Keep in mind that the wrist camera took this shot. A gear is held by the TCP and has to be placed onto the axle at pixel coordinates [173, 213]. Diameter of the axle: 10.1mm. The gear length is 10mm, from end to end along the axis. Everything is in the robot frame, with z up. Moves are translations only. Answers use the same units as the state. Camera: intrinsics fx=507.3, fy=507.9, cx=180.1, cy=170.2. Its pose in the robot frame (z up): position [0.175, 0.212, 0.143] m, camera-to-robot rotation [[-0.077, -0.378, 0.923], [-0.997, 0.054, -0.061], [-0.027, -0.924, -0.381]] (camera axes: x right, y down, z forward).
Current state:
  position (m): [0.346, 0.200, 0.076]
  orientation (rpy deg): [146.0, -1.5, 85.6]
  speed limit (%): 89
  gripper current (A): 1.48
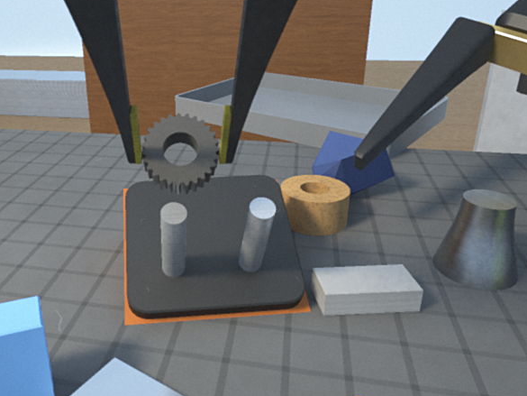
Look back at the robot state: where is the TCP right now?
[0.346, 0.200, 0.076]
